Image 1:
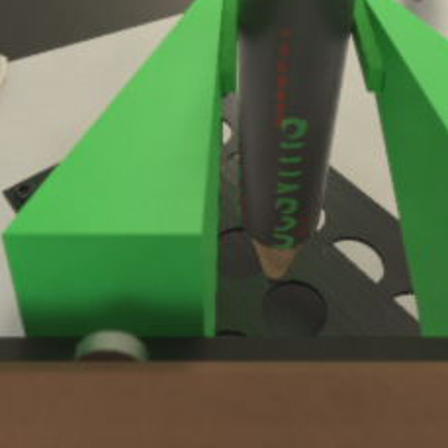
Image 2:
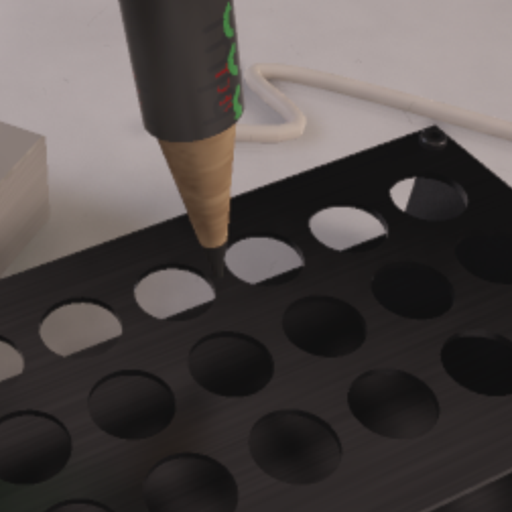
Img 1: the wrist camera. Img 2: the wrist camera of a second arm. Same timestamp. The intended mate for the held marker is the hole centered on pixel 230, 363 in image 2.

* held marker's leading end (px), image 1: [273, 284]
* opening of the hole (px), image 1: [294, 309]
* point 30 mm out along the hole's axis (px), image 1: [301, 236]
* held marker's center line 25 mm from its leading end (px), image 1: [277, 238]
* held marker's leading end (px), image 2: [218, 275]
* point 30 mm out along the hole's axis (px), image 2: [248, 259]
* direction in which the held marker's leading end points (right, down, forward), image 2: [0.23, 0.67, 0.71]
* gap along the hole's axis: 18.3 mm
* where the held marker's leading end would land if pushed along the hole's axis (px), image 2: [210, 335]
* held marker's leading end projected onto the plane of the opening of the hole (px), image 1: [270, 327]
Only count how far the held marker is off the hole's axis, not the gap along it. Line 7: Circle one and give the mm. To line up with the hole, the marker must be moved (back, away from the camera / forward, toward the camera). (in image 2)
Forward, toward the camera, 6.9 mm
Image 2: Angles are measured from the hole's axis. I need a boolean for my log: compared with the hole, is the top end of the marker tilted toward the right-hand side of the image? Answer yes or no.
no
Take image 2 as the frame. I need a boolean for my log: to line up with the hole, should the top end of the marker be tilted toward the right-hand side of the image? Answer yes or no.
yes
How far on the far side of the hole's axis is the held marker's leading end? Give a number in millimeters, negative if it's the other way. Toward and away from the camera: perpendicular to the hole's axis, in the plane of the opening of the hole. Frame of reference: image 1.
-6.1
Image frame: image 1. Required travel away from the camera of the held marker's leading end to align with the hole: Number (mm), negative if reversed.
6.1
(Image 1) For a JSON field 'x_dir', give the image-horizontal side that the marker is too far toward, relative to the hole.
left
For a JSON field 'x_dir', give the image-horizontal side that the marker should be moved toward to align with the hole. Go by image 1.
right
